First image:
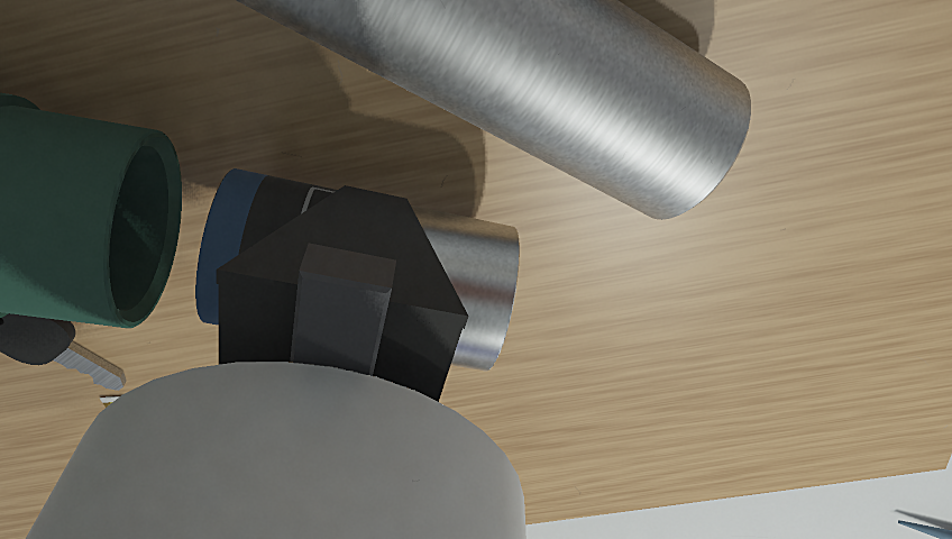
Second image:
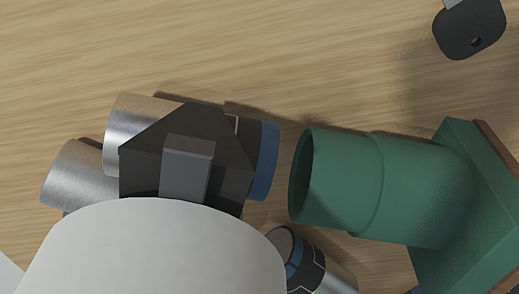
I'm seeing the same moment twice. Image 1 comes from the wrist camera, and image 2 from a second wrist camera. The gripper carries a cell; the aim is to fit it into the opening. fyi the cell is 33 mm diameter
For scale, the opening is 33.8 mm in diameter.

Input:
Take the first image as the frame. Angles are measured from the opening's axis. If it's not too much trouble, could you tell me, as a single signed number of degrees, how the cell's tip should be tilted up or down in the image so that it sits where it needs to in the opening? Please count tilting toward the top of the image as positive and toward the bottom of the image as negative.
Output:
-2.5°
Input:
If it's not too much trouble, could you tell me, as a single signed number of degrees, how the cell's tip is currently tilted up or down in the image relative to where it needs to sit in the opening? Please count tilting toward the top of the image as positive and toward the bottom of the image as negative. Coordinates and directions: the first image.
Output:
+2.5°
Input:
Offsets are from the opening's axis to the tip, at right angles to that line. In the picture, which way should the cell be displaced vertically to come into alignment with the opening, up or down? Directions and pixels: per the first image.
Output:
Up
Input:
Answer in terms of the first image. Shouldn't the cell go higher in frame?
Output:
Yes
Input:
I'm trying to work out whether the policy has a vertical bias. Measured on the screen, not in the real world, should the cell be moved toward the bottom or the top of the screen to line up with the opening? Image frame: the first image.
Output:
Top
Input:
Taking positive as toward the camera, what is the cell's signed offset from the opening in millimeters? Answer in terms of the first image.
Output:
-2.5 mm
